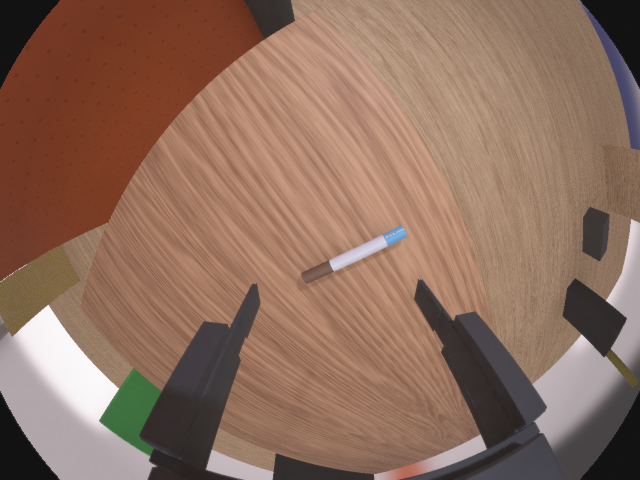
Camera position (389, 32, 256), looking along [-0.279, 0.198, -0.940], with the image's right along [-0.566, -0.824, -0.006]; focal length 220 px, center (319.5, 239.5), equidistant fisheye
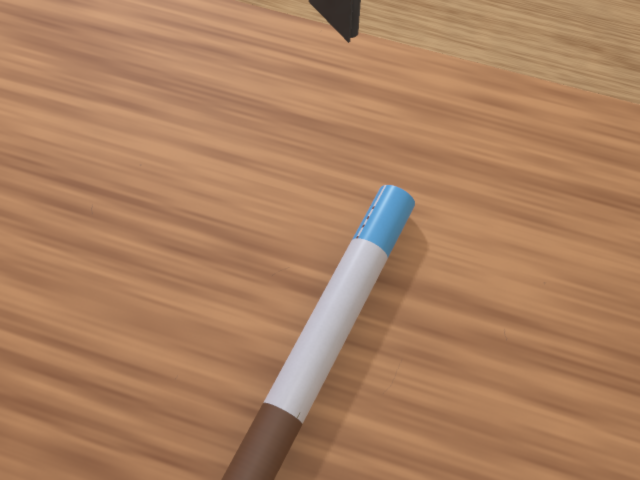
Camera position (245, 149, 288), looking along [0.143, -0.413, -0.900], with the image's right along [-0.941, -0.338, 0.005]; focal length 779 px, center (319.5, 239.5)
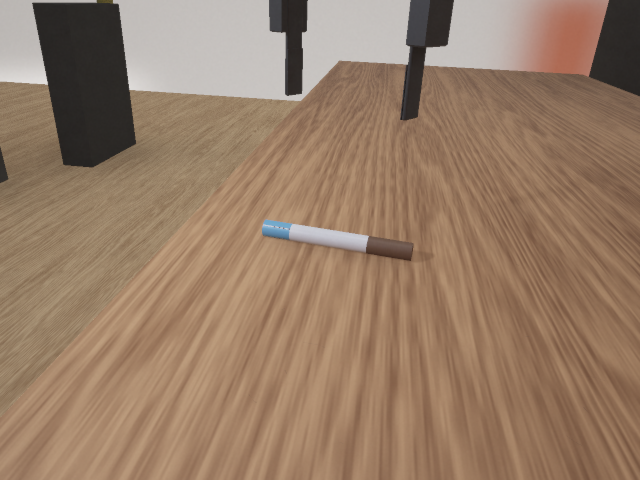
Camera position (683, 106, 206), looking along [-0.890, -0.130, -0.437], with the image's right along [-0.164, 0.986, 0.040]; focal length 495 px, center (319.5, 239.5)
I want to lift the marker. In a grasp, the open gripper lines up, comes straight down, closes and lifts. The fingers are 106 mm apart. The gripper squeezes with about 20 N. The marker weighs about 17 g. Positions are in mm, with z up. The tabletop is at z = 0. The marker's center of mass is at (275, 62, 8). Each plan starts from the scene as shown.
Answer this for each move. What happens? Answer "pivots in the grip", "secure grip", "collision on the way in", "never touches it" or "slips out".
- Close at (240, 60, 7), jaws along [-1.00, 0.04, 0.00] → secure grip
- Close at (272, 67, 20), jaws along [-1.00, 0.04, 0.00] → never touches it
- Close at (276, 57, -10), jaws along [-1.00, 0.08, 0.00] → collision on the way in
